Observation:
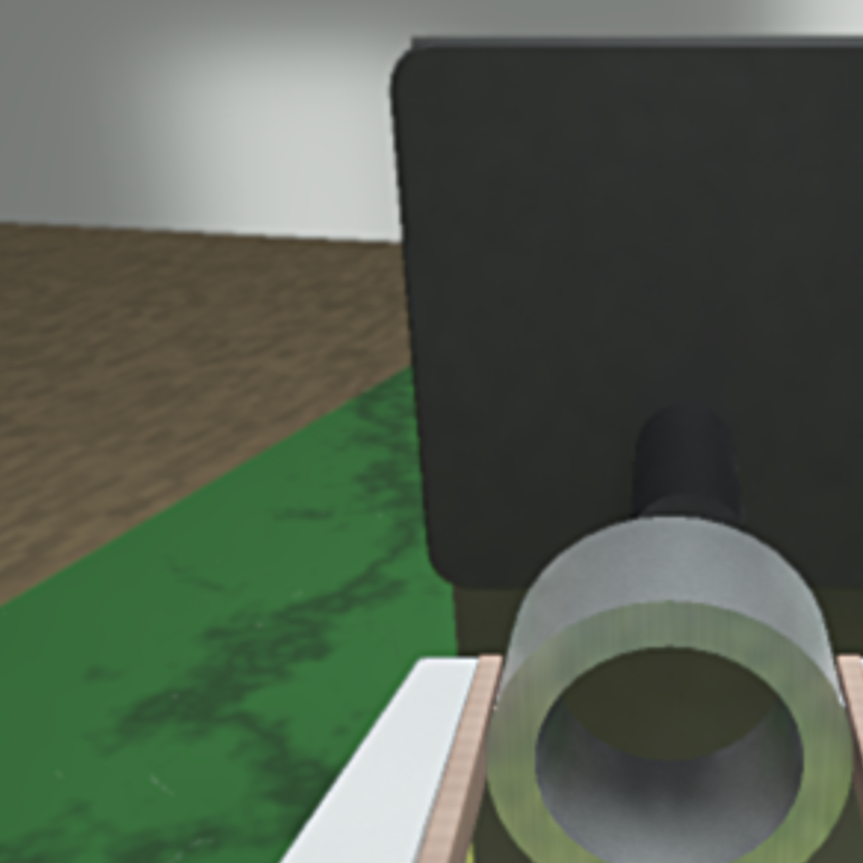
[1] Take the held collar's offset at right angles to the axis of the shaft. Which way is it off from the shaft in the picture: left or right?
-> Left
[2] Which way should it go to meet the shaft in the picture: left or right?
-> Right
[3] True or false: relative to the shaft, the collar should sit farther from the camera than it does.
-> False
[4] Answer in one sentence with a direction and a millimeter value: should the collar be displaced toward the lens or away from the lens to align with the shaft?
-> It should be displaced 2.1 mm toward the lens.
